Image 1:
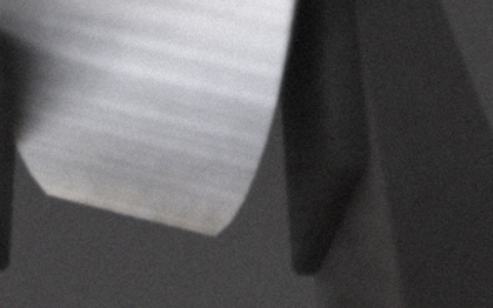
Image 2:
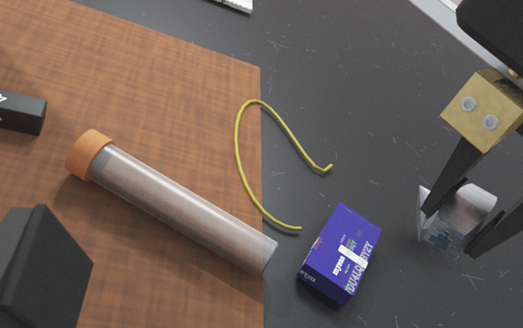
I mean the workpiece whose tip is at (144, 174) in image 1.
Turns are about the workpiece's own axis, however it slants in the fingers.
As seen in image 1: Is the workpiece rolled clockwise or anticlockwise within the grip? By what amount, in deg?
Clockwise, 13 degrees
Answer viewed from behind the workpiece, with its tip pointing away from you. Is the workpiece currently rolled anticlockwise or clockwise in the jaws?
Clockwise
